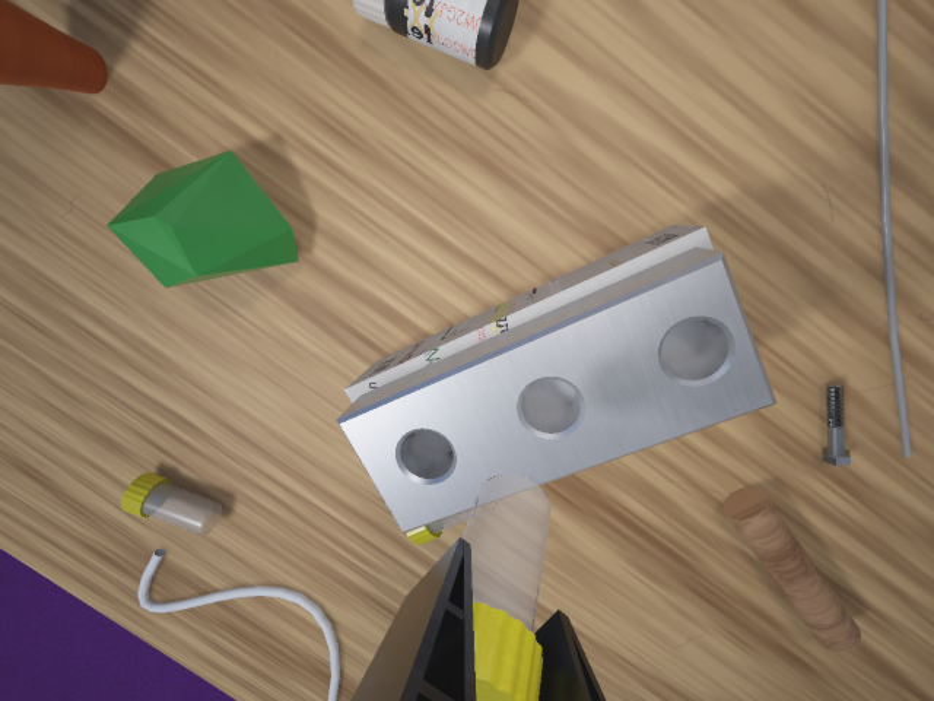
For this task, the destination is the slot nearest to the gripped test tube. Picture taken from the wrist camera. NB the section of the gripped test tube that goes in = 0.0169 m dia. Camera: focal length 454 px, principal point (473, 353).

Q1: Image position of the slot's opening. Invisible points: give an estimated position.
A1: (550, 408)
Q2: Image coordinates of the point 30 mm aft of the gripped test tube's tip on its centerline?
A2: (484, 625)
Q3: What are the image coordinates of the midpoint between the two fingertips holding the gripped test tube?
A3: (487, 606)
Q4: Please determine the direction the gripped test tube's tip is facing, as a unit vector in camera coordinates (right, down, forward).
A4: [0.25, -0.46, 0.85]
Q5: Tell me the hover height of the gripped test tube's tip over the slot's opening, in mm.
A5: 43.2 mm
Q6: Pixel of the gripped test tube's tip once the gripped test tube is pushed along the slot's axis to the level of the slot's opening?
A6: (520, 421)
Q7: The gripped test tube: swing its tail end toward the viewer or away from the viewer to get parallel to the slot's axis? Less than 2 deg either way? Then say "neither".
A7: Toward
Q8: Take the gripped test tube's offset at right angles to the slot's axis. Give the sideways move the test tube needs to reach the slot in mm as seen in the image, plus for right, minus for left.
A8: +9.6 mm
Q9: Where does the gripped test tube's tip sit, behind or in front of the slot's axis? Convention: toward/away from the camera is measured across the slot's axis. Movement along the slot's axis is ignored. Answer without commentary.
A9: Behind
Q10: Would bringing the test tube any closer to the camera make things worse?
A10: No
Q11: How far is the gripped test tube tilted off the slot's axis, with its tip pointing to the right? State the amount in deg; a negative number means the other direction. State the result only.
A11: 8
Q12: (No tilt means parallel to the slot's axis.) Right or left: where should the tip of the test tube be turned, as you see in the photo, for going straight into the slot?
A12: left
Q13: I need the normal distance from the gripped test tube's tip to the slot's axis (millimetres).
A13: 10.6 mm
